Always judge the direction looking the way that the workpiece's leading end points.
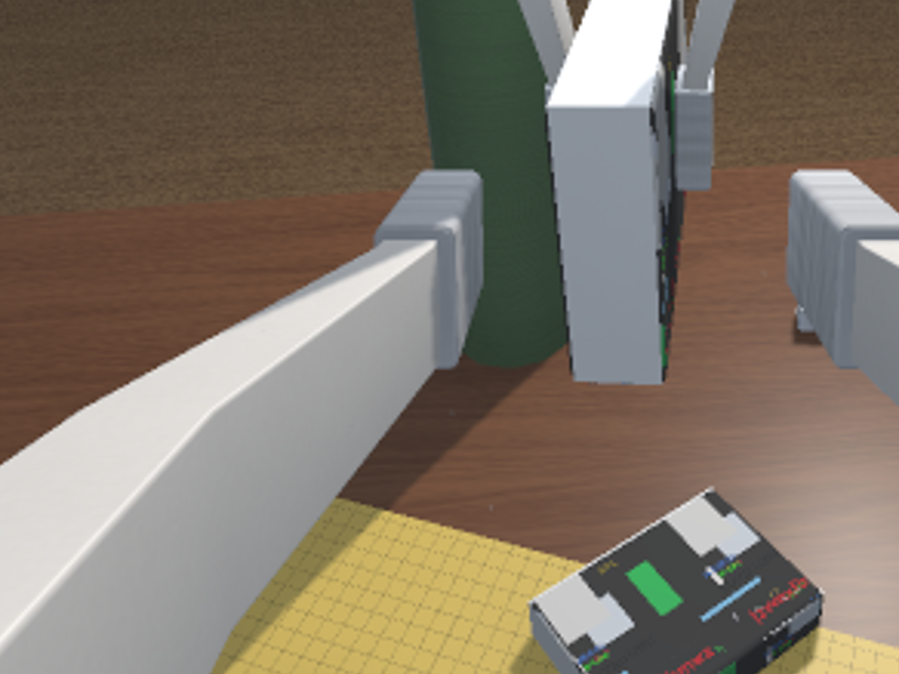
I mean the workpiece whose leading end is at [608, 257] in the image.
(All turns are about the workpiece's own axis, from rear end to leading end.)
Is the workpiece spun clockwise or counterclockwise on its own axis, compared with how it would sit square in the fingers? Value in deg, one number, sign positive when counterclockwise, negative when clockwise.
-2
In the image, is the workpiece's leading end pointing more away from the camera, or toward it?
toward
